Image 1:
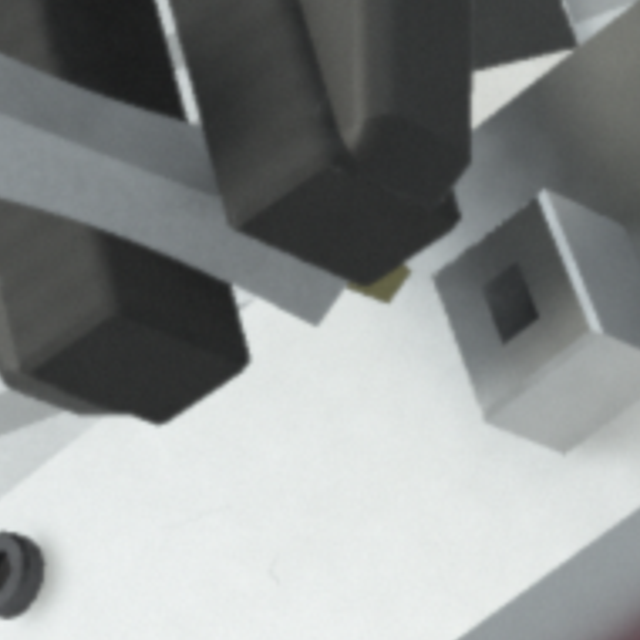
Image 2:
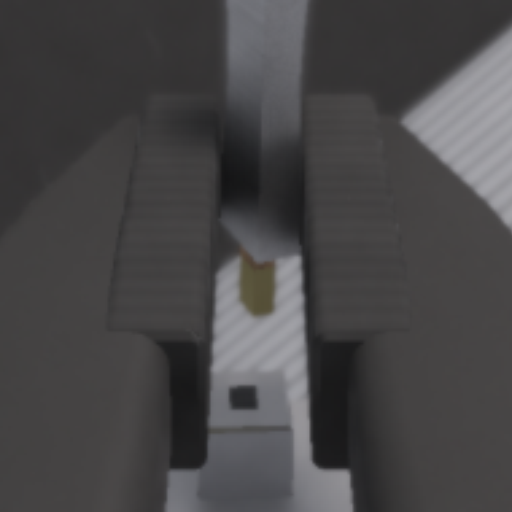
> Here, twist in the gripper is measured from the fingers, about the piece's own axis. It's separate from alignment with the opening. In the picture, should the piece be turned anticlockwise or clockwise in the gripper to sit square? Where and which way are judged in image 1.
clockwise
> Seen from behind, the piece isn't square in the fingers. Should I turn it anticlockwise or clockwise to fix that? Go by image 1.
clockwise
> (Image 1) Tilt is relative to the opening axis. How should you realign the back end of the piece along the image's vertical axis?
Tilt it up
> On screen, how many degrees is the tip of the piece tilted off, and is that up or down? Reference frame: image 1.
2°, up
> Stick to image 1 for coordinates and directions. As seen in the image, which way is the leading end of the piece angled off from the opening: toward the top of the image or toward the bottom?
top
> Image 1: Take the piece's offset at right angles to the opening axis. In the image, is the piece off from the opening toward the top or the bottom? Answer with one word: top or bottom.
bottom
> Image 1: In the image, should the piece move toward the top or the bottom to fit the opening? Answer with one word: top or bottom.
top
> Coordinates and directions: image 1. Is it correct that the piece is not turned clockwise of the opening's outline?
Yes
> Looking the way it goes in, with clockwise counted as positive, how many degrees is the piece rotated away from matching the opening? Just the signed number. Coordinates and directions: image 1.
-19
